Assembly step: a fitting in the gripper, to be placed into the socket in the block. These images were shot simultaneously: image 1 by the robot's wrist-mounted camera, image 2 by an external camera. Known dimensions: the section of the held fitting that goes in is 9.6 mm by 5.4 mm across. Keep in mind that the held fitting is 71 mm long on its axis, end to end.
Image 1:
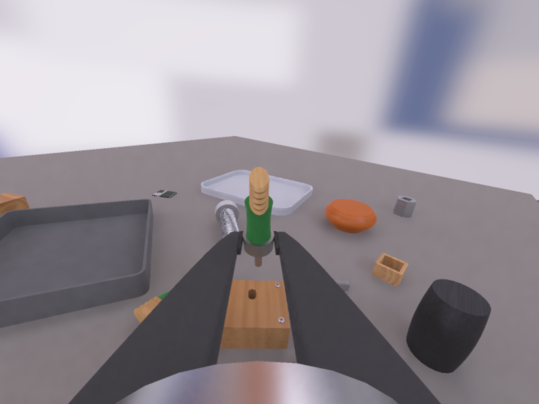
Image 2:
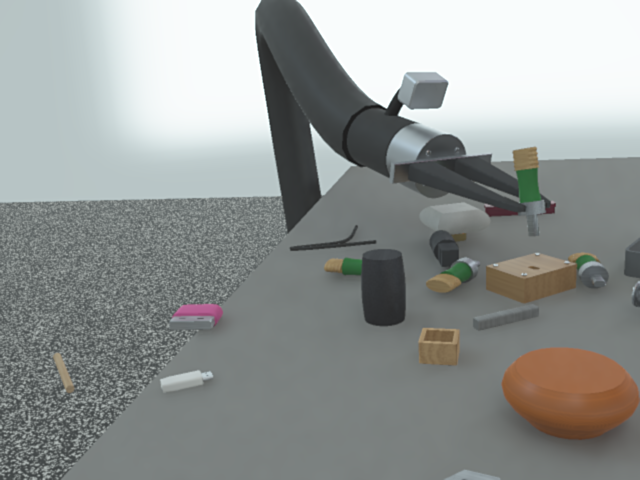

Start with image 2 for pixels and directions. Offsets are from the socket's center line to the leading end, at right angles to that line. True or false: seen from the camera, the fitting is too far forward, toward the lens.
True
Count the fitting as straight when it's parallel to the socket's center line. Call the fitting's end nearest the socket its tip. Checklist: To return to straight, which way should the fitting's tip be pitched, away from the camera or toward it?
The tip should be pitched 10° away from the camera.
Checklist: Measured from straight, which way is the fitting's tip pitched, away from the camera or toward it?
The tip is pitched 10° toward the camera.
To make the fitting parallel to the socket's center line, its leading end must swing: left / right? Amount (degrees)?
Left, 7°
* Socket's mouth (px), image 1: [252, 294]
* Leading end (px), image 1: [258, 262]
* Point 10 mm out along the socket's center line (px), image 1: [252, 283]
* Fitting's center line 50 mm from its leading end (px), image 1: [258, 207]
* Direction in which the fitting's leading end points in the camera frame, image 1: [-0.03, 0.80, 0.60]
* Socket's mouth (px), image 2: [534, 267]
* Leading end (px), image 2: [534, 235]
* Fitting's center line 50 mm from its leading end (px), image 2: [527, 174]
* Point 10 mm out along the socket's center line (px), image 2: [534, 256]
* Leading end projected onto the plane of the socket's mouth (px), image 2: [533, 269]
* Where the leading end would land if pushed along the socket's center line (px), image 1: [256, 291]
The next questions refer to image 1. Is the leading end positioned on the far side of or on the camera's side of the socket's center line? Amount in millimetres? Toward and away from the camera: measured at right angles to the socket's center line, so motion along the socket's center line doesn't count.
Far side, 3 mm
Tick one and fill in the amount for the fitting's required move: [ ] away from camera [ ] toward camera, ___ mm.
Toward camera, 3 mm
